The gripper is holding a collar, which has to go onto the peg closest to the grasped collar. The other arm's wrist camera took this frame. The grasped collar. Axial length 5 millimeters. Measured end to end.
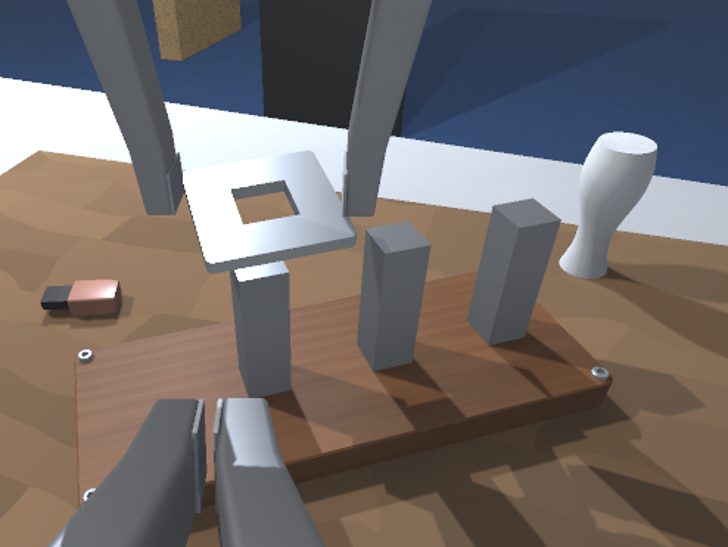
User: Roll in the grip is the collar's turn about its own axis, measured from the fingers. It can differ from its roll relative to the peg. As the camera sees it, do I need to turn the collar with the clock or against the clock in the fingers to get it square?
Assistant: with
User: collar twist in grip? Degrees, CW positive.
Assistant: -20°
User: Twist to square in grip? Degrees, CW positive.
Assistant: +20°
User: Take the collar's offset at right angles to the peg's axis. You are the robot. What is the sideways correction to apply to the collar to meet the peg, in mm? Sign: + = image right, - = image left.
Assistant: -3.4 mm
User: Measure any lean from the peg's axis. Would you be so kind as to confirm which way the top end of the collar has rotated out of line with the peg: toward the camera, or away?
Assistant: Toward
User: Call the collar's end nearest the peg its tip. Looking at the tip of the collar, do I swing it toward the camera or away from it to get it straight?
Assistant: Toward
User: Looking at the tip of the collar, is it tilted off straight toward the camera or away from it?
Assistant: Away
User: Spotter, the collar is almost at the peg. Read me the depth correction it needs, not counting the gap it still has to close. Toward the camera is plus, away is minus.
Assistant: -1.8 mm
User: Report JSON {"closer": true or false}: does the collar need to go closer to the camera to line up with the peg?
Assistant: {"closer": false}
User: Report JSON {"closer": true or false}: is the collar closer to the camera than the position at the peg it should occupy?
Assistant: {"closer": true}
